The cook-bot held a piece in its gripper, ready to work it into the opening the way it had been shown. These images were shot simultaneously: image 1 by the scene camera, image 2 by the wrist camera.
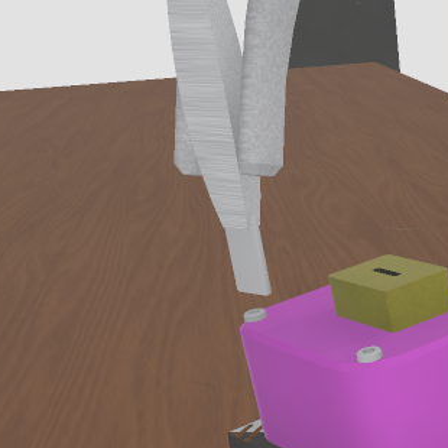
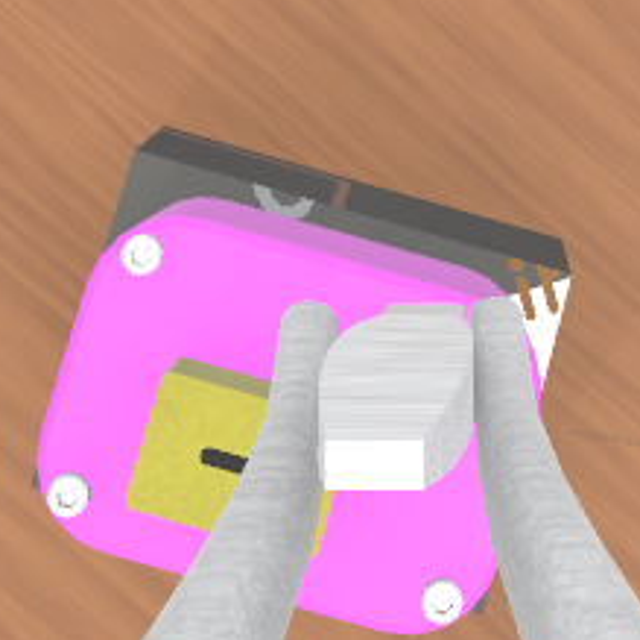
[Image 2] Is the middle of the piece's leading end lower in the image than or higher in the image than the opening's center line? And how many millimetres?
Higher, 16.4 mm

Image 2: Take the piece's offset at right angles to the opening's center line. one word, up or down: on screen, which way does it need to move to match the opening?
down

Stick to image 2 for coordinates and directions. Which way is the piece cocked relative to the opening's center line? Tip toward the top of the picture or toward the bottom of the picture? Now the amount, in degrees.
Down, 0.7°

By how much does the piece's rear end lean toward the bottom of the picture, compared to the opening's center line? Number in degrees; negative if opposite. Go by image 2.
-0.7

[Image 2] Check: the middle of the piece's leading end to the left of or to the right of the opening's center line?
Right

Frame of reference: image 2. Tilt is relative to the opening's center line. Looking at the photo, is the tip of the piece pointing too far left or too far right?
It's pointing too far right.

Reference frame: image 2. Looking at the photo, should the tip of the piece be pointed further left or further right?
It should be pointed further left.

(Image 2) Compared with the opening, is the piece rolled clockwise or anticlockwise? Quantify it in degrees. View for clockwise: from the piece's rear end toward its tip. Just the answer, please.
Anticlockwise, 16.1°
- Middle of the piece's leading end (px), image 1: (254, 292)
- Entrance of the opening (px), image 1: (386, 272)
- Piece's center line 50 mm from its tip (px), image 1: (204, 38)
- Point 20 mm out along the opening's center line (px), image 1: (367, 174)
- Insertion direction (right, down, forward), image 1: [0.15, 0.94, 0.30]
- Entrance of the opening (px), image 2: (239, 465)
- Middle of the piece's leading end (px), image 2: (425, 310)
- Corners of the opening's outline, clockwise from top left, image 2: (202, 445), (280, 467), (275, 484), (197, 462)
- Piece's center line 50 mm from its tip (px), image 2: (393, 409)
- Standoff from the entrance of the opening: 0.4 mm
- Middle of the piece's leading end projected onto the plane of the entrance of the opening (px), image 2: (425, 309)
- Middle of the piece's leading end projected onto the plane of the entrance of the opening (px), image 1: (255, 294)
